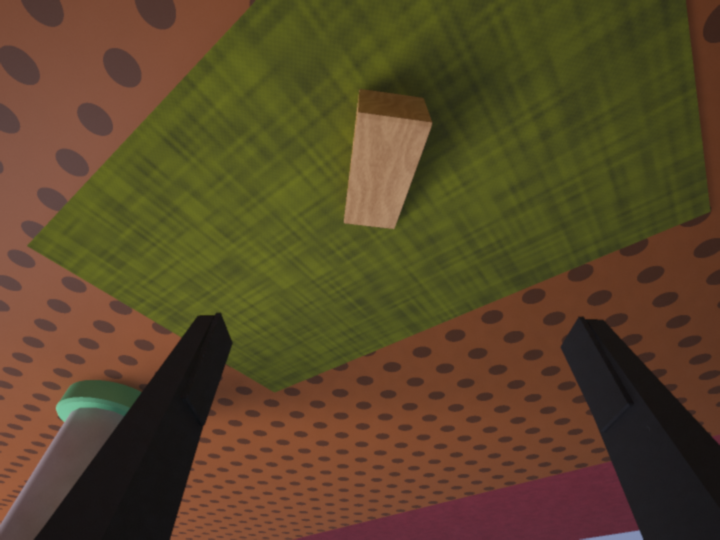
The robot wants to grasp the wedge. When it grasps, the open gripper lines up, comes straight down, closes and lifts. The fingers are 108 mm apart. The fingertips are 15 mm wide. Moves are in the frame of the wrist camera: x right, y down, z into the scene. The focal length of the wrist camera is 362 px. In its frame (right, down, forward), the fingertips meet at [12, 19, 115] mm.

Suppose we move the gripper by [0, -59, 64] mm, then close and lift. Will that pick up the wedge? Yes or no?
No

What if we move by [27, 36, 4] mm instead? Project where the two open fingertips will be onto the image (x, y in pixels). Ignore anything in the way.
[313, 433] and [643, 438]

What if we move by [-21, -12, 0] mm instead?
[162, 290] and [502, 293]

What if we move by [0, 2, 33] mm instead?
[257, 319] and [521, 322]

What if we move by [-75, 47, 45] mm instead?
[97, 417] and [339, 421]

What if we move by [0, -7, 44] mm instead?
[263, 297] and [510, 299]

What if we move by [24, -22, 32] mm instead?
[315, 261] and [582, 263]

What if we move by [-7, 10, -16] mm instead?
[180, 371] and [574, 376]
